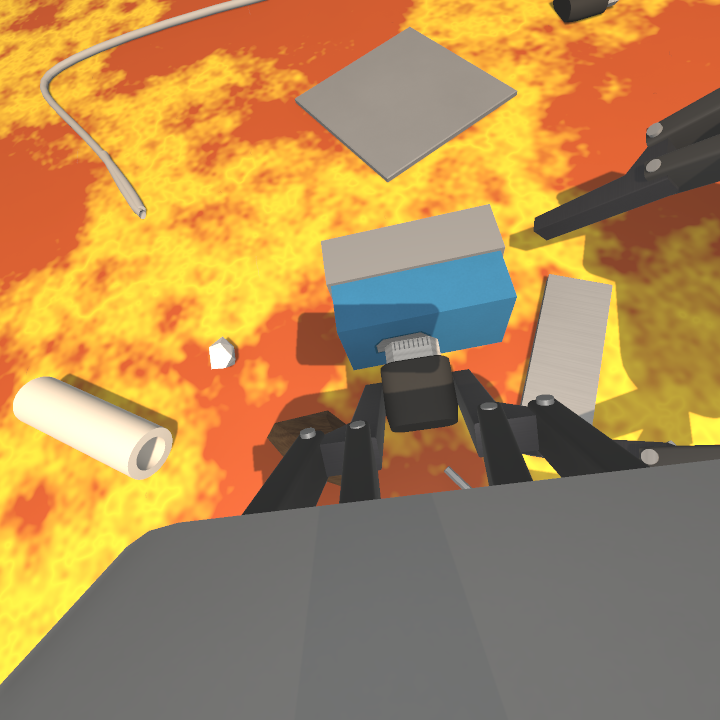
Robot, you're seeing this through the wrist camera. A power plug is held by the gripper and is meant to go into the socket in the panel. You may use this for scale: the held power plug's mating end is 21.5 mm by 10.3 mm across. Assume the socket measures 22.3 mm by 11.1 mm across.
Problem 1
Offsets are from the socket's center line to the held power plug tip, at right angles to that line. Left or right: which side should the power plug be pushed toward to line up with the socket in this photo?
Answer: left
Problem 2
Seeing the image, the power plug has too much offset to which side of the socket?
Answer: The right
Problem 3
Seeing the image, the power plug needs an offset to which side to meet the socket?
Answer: The left
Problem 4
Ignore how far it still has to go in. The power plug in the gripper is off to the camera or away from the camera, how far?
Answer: To the camera, 5.8 mm.
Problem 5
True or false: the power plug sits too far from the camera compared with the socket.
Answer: False
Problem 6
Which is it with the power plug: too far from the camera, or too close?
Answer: Too close to the camera, 5.8 mm.
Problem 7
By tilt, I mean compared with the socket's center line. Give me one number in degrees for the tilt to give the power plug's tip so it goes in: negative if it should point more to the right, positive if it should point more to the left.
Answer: +2.8°
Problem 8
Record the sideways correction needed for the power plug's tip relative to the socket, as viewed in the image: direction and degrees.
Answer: Left, 2.8°
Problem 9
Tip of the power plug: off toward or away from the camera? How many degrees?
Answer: Toward, 2.2°
